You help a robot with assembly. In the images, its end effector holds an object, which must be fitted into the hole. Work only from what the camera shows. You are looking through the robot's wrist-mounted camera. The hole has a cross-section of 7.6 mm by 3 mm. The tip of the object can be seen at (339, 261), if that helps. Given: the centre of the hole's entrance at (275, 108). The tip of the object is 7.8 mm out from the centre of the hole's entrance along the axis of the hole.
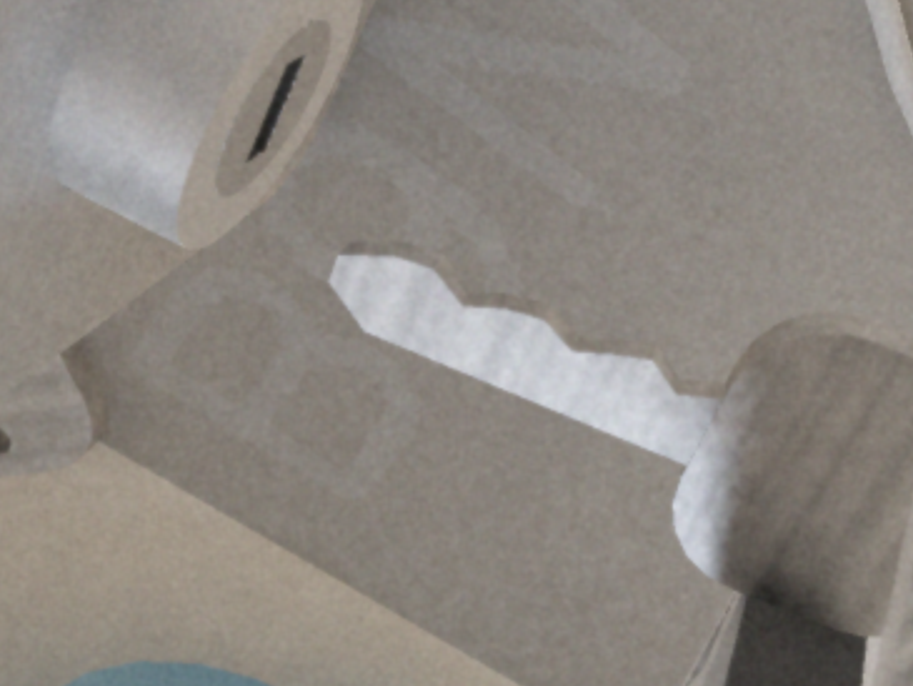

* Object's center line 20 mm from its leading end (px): (631, 387)
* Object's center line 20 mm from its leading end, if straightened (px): (620, 409)
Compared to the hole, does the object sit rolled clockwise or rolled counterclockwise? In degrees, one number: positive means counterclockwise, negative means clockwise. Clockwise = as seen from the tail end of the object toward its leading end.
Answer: 0
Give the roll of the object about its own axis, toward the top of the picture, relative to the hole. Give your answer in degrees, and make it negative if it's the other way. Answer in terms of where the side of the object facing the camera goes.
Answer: 0
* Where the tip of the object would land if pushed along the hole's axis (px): (219, 197)
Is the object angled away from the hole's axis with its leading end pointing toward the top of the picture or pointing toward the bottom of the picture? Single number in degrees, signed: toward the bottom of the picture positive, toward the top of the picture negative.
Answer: 5
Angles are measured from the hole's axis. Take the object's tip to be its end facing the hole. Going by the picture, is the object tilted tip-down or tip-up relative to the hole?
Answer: tip-down
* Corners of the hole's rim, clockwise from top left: (285, 63), (306, 52), (264, 150), (244, 163)
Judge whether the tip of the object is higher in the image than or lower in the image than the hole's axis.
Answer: Lower
